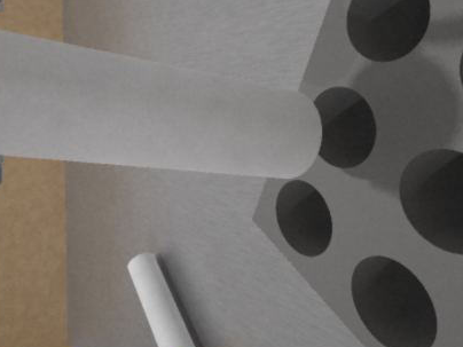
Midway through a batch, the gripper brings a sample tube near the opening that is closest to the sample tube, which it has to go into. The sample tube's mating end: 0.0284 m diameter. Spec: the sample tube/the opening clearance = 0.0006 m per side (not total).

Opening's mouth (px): (339, 127)
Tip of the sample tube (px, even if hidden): (289, 134)
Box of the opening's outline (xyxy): [307, 86, 376, 168]
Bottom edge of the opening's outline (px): (344, 168)
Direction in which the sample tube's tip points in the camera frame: [0.87, 0.16, 0.46]
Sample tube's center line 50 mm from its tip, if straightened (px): (152, 144)
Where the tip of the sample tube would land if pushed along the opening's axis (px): (347, 130)

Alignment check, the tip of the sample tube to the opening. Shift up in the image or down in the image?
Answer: Up

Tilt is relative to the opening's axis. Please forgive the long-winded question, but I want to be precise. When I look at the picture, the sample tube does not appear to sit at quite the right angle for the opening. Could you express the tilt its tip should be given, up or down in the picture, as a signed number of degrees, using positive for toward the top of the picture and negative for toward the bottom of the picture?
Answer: +9.1°

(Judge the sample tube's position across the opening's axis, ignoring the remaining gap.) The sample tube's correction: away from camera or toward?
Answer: Away from the camera.

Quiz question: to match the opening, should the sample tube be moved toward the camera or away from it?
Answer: Away from it
